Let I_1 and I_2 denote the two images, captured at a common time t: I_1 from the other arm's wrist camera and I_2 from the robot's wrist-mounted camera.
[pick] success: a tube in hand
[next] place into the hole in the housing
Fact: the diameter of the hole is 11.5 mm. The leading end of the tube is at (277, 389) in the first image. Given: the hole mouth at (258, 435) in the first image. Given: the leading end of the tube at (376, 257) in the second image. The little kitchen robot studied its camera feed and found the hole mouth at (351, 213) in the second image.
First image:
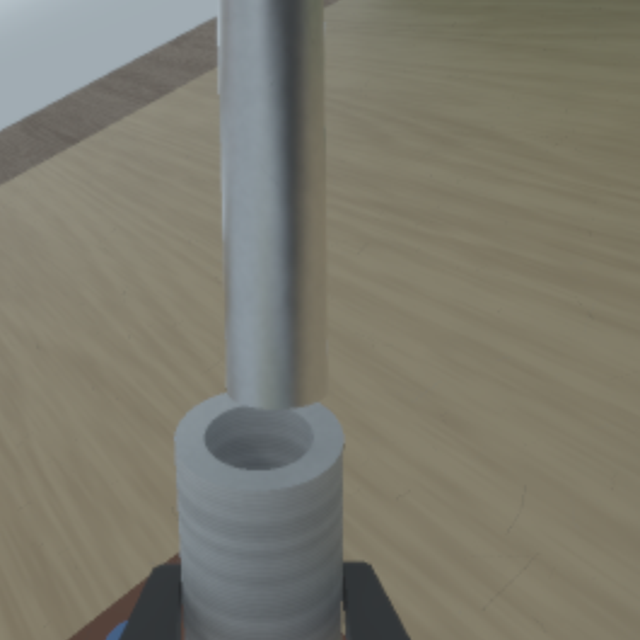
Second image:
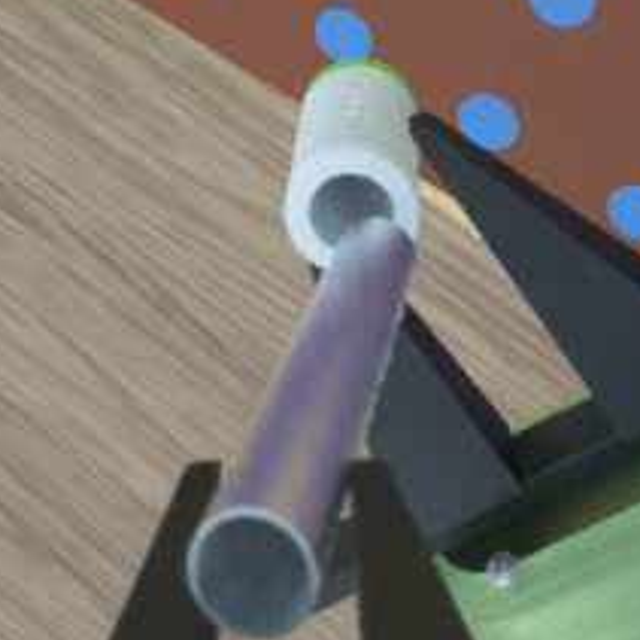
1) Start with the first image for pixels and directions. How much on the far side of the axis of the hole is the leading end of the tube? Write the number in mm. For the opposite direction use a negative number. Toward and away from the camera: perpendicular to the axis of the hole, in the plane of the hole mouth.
-3.5
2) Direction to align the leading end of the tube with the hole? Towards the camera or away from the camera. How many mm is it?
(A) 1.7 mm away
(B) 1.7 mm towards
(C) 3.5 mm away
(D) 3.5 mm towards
C
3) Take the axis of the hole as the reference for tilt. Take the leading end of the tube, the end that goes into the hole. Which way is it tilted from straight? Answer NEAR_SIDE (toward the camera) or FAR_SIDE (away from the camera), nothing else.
NEAR_SIDE
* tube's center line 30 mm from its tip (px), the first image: (272, 90)
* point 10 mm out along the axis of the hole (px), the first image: (257, 352)
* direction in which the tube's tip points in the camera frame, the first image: [0.02, 0.99, 0.14]
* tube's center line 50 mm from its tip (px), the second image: (308, 431)
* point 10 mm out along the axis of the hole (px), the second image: (348, 250)
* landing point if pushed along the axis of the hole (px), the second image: (378, 227)
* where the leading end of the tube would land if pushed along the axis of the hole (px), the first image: (278, 456)
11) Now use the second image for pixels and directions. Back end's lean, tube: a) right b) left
b
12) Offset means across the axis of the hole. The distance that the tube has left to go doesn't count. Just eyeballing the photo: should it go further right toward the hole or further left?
It should go further left.
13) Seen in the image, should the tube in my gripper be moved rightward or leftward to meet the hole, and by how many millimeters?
Leftward, 3.6 mm
